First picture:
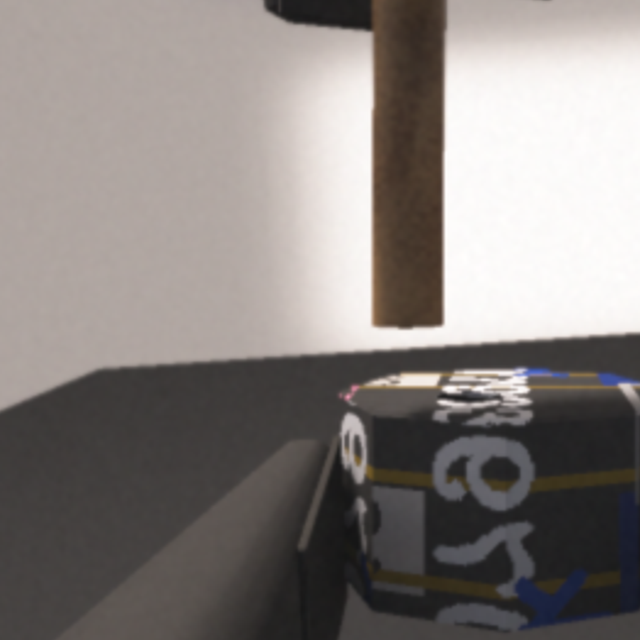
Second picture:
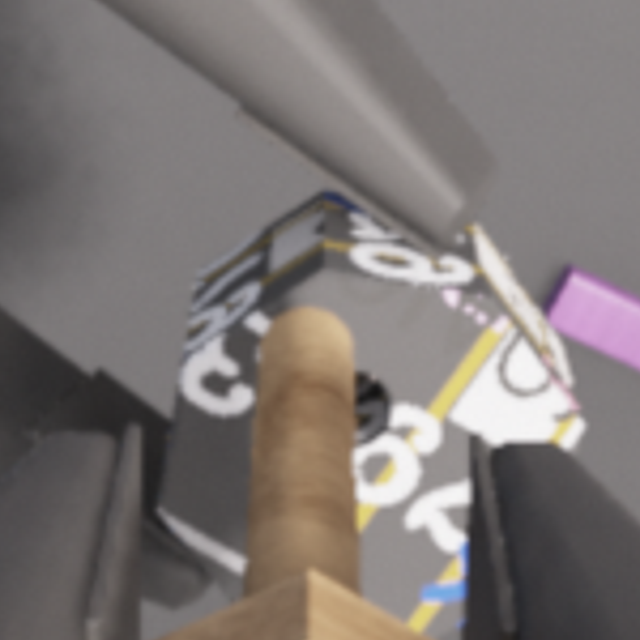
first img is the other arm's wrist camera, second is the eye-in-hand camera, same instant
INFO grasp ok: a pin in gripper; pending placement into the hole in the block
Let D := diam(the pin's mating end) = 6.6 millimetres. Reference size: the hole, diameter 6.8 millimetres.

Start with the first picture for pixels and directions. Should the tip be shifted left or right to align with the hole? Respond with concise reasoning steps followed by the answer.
Tip at (408, 325), hole at (470, 396)
Gap along the axis ≈ 7.6 mm
Pushed straight in, it lands at (408, 409)
Its miss has a component of 62.1 px left
Scale that way ≈ 10.74 px/mm
Offset = 62.1 / 10.74 = 5.8 mm
So: Right

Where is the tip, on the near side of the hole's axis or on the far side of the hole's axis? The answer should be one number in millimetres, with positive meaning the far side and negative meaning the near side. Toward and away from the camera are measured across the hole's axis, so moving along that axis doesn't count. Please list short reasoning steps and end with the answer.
The first picture: tip at (408, 325), hole at (470, 396)
The second picture: tip at (306, 350), hole at (349, 410)
Let g be the gap along the axis, d the offset away from the first picture's camera, and s the offset to the right in the first picture
s ≈ -5.8 mm
In the first picture it looks 6.3 mm out along the axis: 0.99 g + 0.16 d = 6.3
In the second picture it looks -2.9 mm across the axis (right is positive): 0.85 d - 0.52 s = -2.9
Solving: g = 7.5 mm, d = -7.0 mm
So: -7.0
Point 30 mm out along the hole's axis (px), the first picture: (470, 86)
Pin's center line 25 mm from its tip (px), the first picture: (408, 48)
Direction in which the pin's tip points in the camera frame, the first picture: [0.00, 1.00, -0.02]
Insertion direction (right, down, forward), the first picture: [0.00, 1.00, -0.02]
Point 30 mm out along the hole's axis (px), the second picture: (356, 633)
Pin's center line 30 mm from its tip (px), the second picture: (302, 577)
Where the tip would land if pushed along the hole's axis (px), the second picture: (307, 307)
